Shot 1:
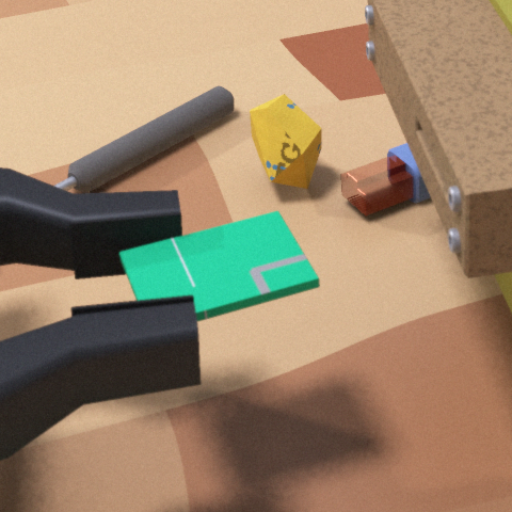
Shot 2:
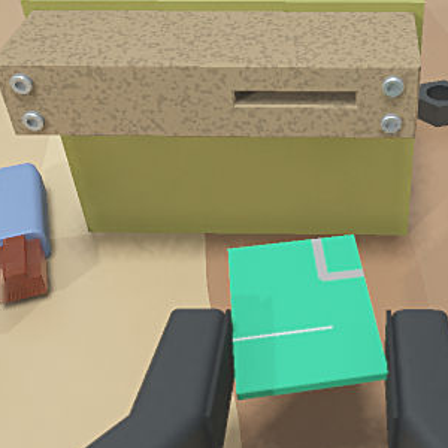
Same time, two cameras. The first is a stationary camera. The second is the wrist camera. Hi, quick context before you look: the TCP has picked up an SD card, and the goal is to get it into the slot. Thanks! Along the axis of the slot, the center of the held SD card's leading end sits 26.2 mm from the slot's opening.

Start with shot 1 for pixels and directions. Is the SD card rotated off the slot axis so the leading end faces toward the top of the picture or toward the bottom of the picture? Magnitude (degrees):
6.8 degrees up

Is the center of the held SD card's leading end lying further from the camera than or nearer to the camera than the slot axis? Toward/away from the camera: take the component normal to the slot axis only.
further

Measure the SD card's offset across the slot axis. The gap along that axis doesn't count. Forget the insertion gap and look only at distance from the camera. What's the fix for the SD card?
Move it toward the camera.

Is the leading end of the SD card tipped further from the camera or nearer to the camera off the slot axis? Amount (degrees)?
7.7 degrees further

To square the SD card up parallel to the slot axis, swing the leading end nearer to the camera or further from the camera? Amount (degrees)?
7.7 degrees nearer

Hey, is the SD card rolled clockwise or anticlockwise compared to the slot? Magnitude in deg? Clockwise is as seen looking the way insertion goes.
0.0 degrees
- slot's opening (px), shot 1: (431, 156)
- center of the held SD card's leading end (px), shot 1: (298, 247)
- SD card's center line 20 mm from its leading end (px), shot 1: (197, 274)
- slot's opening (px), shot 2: (295, 99)
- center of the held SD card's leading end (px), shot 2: (291, 244)
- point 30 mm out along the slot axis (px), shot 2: (283, 191)
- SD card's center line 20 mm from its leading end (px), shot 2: (304, 326)
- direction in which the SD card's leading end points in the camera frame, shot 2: [-0.16, -0.63, 0.76]
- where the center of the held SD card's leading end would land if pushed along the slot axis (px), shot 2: (300, 162)
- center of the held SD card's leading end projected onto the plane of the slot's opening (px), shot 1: (431, 228)

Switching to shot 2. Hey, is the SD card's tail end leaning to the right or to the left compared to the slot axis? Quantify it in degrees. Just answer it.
10.3 degrees right

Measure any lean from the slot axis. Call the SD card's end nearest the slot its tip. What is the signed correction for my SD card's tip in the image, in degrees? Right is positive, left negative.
10.3°
